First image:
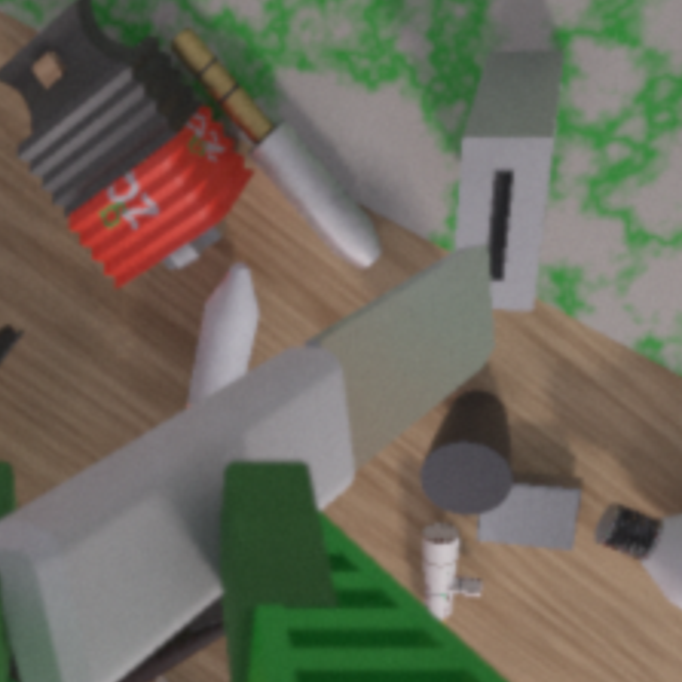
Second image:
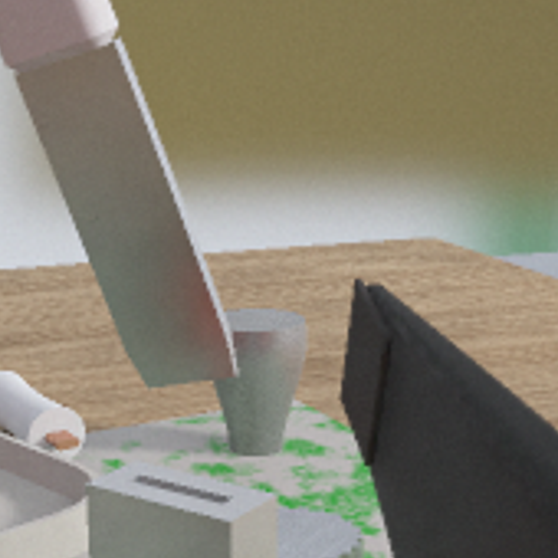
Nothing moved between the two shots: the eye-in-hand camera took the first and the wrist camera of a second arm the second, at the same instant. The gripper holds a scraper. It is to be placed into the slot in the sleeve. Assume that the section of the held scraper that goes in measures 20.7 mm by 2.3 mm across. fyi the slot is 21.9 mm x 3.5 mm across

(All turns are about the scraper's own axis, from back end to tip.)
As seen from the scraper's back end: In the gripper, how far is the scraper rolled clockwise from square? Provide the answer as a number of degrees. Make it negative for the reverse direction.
-13
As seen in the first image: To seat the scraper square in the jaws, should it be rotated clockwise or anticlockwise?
Clockwise
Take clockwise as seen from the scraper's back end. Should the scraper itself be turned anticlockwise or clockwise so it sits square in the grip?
Clockwise
